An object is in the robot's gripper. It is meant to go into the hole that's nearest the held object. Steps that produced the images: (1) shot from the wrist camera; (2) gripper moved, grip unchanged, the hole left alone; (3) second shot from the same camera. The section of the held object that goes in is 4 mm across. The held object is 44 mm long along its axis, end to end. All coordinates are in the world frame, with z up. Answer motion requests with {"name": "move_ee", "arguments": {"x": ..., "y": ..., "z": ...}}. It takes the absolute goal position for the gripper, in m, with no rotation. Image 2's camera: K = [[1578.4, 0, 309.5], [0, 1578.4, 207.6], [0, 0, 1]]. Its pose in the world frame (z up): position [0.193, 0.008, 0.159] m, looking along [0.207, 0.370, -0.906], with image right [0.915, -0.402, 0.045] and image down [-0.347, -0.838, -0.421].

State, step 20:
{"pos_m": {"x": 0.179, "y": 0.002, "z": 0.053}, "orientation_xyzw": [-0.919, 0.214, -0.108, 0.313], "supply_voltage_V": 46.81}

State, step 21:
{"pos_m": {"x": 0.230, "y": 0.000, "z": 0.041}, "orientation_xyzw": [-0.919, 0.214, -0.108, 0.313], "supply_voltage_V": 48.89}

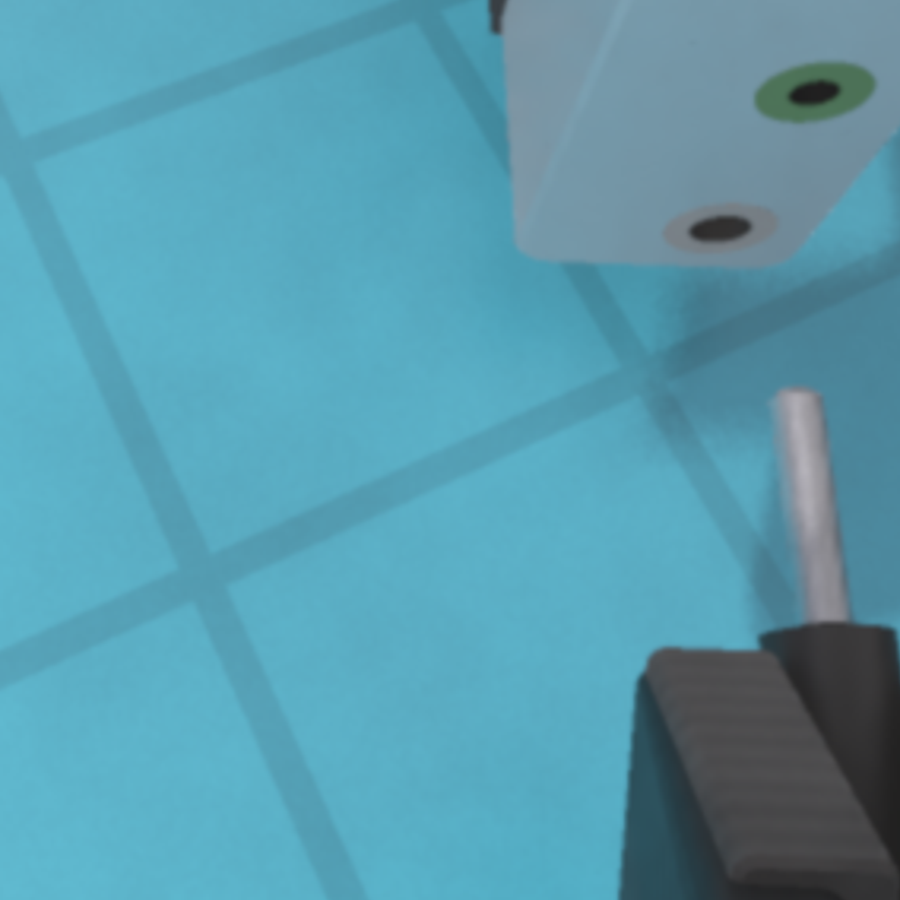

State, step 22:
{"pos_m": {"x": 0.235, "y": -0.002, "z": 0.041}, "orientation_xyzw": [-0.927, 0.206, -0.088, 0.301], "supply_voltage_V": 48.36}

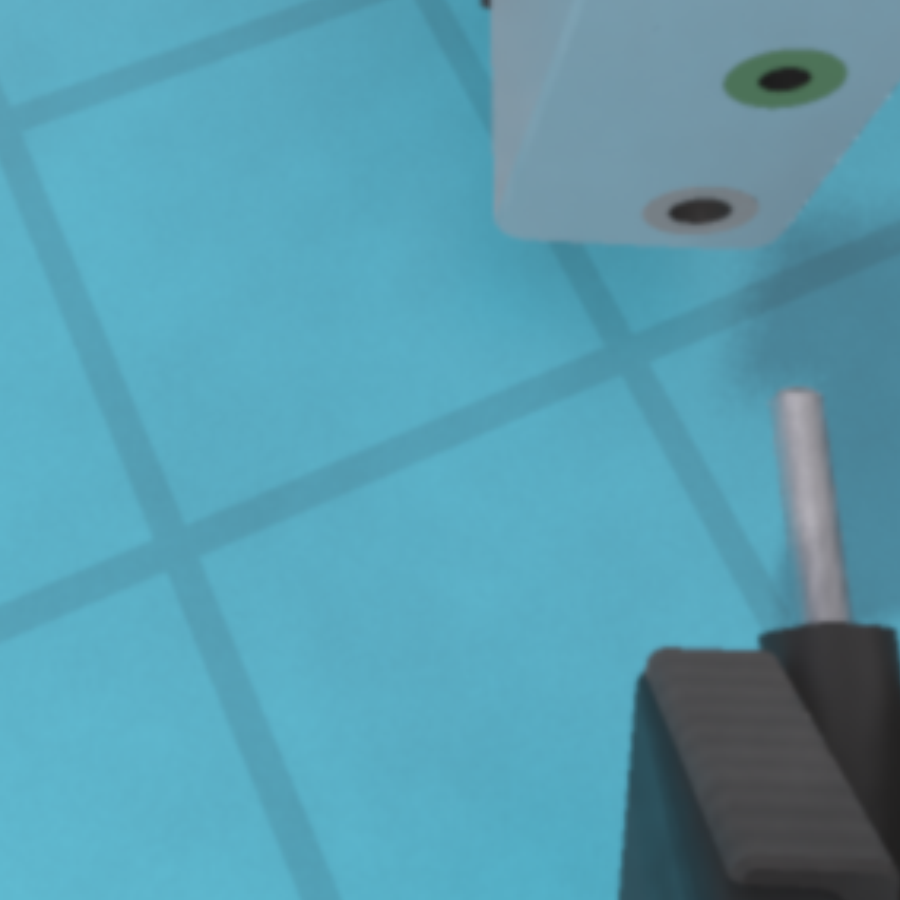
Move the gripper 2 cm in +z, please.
{"name": "move_ee", "arguments": {"x": 0.235, "y": -0.002, "z": 0.061}}
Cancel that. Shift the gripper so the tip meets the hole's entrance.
{"name": "move_ee", "arguments": {"x": 0.247, "y": 0.021, "z": 0.043}}
